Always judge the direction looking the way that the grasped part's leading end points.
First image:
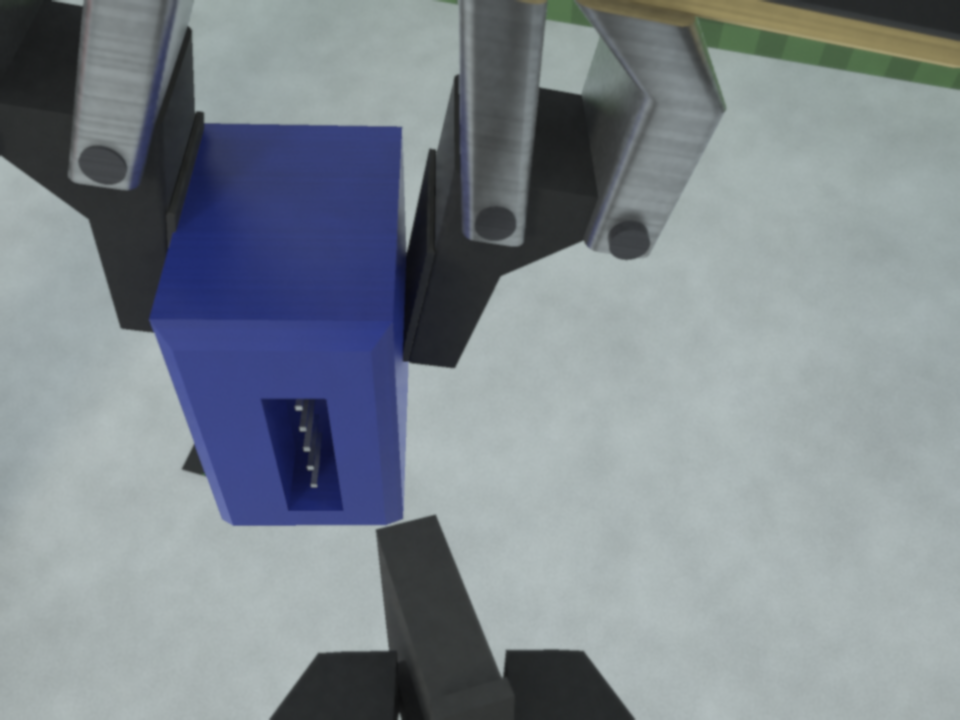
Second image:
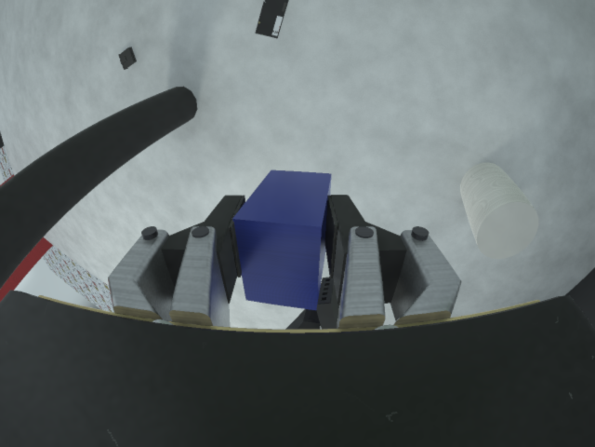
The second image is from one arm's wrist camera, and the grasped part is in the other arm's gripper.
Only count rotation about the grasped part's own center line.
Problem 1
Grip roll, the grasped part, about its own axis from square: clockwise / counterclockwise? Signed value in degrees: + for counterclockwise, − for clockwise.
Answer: 2
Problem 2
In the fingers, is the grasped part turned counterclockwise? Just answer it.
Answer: yes
